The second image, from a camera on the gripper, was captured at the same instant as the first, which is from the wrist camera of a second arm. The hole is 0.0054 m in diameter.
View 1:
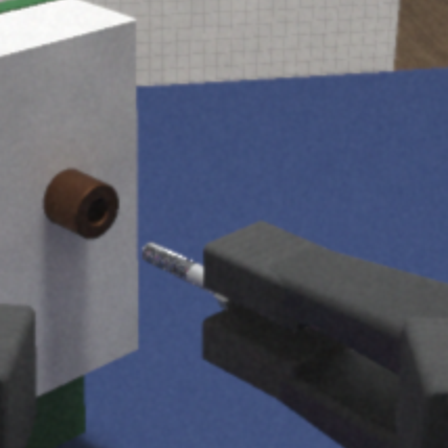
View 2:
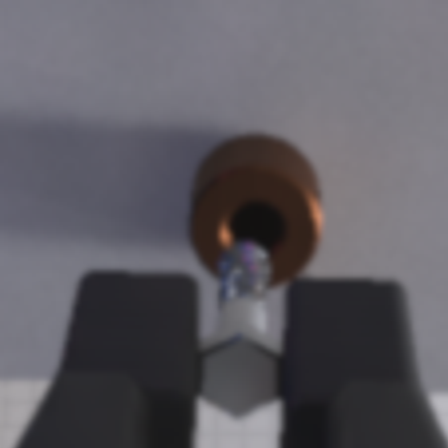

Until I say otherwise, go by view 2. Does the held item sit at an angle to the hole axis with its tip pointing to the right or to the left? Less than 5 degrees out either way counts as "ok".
ok

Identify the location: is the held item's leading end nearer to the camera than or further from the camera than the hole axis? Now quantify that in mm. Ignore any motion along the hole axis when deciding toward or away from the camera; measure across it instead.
Nearer, 4 mm

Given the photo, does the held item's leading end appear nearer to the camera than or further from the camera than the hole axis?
Nearer
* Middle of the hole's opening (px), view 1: [98, 212]
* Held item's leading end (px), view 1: [148, 251]
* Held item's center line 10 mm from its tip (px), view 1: [183, 268]
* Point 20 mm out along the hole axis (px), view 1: [163, 243]
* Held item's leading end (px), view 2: [243, 264]
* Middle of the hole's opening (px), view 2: [254, 230]
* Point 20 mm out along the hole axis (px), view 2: [252, 306]
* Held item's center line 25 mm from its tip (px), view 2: [239, 377]
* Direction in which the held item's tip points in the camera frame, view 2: [0.02, -0.33, 0.94]
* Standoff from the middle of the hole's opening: 19 mm
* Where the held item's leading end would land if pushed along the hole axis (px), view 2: [246, 193]
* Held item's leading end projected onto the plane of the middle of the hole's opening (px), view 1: [85, 220]

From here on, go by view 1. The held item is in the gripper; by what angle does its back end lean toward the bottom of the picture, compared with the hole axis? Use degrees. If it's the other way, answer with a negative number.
0
